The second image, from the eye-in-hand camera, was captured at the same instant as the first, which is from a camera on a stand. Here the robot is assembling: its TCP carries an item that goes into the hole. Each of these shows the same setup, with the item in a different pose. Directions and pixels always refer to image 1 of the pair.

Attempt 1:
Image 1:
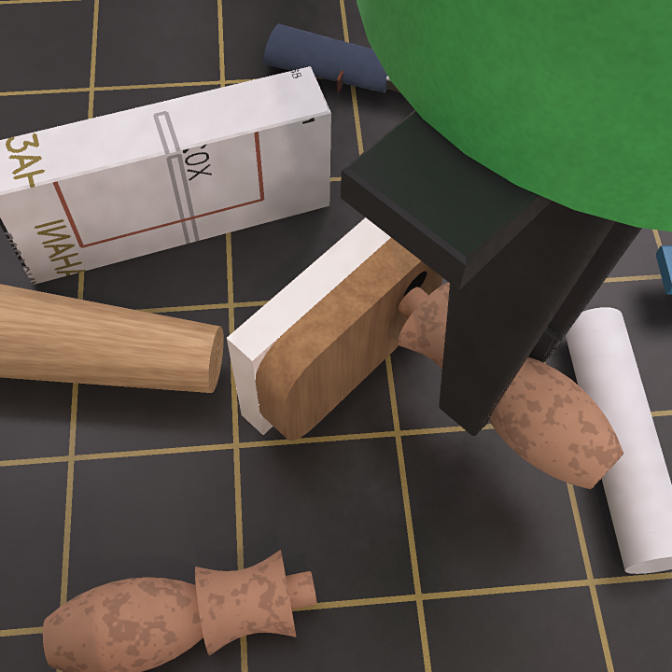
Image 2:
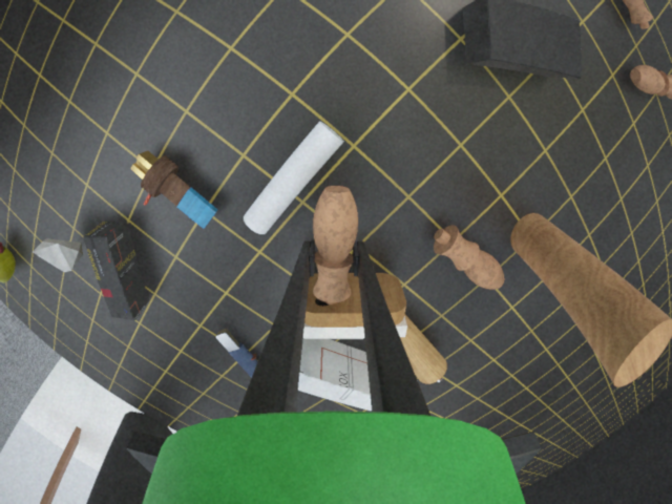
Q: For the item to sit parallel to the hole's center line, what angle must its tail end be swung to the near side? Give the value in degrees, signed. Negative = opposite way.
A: -1
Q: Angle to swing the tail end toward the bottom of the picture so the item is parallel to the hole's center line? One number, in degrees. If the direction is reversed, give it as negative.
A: -2
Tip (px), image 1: (408, 298)
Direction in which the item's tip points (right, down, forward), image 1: [-0.69, -0.64, 0.33]

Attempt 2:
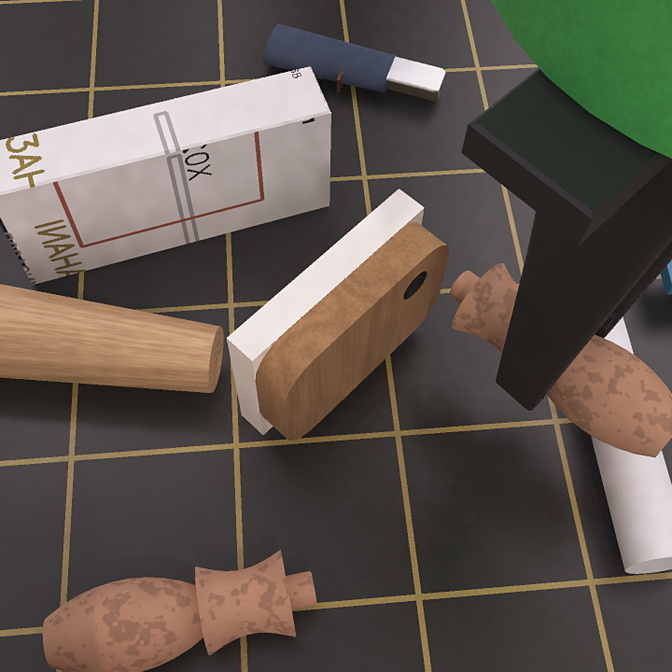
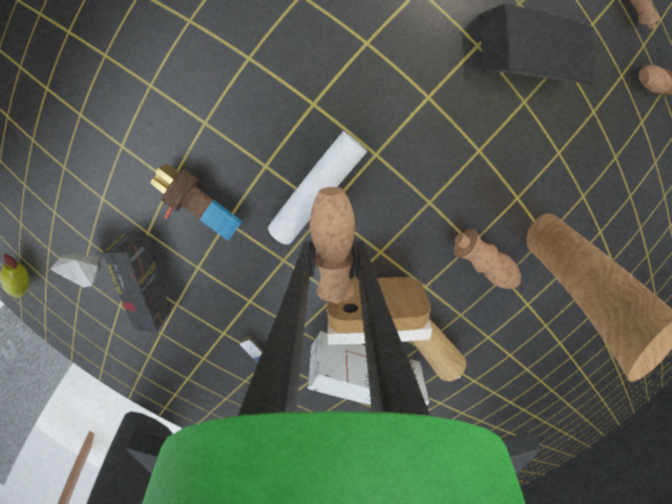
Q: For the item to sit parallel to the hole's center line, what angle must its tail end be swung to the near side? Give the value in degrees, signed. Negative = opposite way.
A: -2
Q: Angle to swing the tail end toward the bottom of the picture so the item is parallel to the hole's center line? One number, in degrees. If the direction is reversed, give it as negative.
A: 1
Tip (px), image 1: (459, 282)
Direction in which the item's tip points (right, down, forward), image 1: [-0.73, -0.59, 0.35]

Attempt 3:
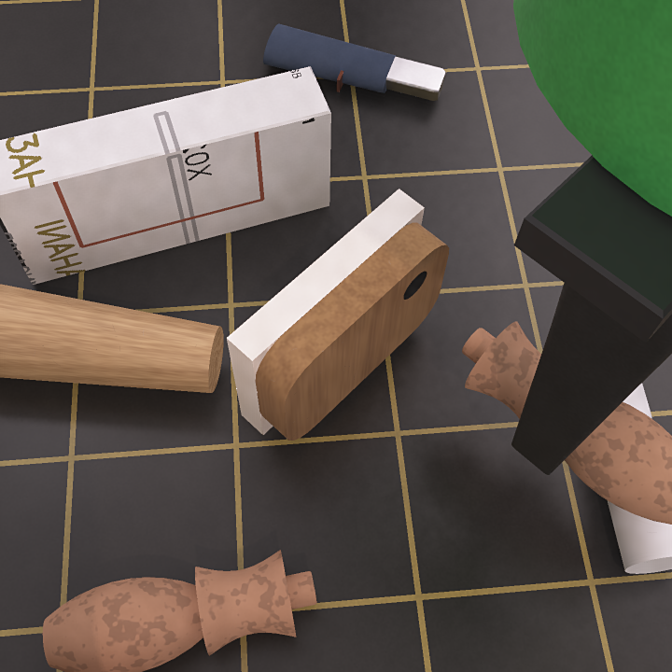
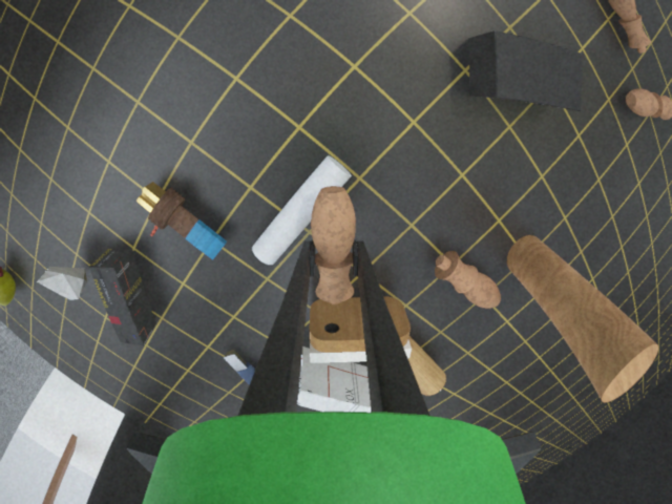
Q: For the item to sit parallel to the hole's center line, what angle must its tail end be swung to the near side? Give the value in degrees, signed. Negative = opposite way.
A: 0
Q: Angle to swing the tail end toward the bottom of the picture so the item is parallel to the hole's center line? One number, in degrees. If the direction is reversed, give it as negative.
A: 1
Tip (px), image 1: (471, 340)
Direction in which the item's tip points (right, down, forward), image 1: [-0.74, -0.60, 0.32]
